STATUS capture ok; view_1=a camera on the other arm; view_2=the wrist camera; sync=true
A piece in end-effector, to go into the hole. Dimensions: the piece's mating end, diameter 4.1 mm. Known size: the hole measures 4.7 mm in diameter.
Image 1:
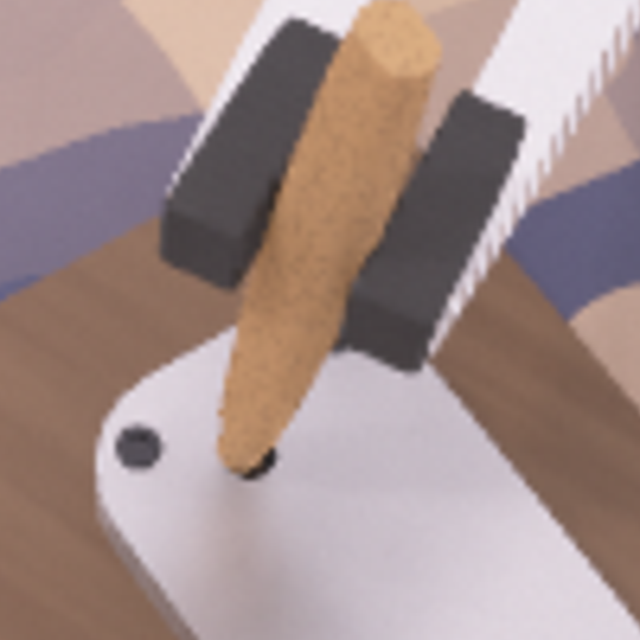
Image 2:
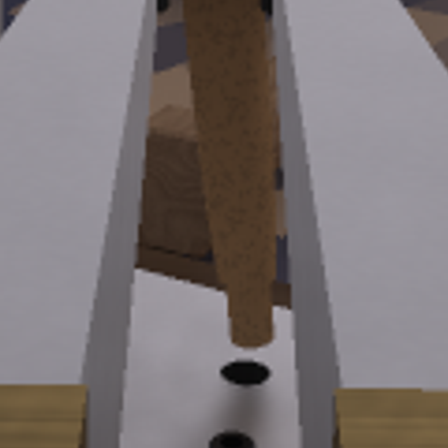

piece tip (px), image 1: (239, 449)
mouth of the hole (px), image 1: (250, 454)
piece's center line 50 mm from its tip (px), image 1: (349, 163)
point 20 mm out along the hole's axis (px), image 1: (268, 341)
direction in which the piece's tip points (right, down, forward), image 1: [-0.07, 0.42, 0.91]
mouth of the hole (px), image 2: (245, 372)
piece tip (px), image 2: (252, 339)
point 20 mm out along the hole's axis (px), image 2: (249, 163)
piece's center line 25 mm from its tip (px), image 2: (229, 75)
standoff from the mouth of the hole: 3 mm
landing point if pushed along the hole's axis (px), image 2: (252, 366)
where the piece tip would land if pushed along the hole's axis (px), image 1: (237, 462)
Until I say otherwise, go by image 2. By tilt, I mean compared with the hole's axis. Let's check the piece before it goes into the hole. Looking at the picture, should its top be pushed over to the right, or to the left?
Right
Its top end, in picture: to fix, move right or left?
right
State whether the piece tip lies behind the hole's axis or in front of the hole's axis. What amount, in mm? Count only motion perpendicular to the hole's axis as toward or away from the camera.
behind, 1 mm
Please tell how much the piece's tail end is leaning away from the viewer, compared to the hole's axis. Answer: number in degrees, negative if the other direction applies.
2
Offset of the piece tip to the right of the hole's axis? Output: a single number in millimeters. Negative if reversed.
1
